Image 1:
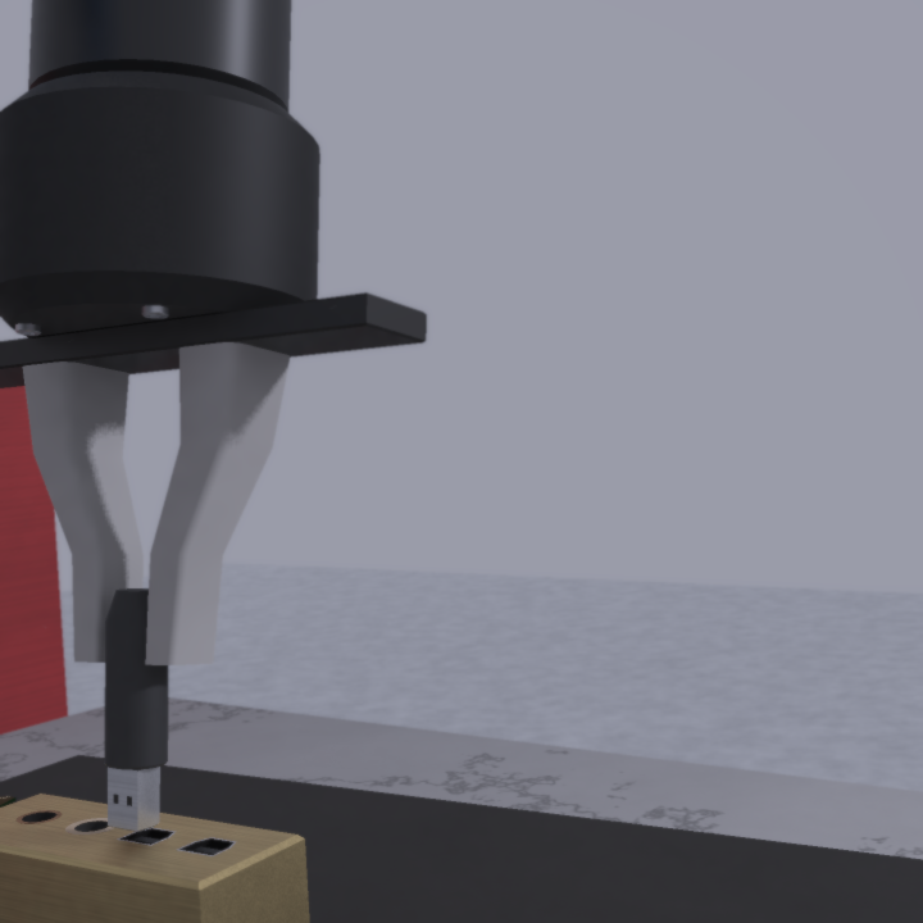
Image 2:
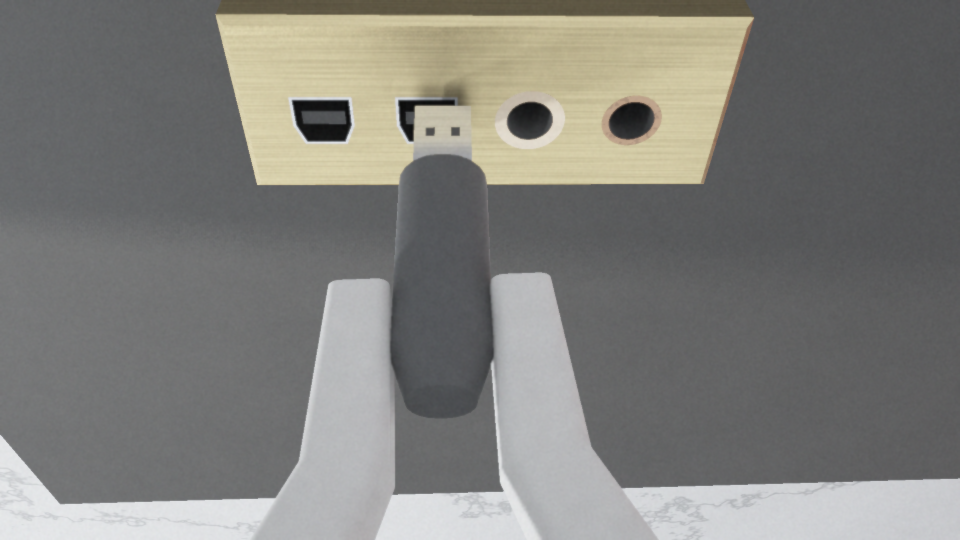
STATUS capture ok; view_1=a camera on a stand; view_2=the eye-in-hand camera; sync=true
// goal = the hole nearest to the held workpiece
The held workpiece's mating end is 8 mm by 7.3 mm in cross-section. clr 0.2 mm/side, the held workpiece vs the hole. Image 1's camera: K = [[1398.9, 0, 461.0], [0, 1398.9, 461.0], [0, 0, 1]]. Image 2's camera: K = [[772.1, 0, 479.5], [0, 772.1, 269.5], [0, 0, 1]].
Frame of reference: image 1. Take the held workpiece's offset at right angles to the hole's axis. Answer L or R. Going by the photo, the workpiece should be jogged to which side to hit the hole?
R
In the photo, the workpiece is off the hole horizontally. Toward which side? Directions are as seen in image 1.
The left side
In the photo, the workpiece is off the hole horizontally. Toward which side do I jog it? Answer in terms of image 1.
The right side
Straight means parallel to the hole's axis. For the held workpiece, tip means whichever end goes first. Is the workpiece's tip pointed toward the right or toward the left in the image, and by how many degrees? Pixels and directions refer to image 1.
Toward the left, 4°
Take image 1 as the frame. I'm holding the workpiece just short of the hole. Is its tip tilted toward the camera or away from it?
Toward the camera.
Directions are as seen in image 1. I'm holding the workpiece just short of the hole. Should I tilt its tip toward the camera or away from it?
Away from the camera.
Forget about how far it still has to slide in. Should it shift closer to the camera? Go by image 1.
Yes
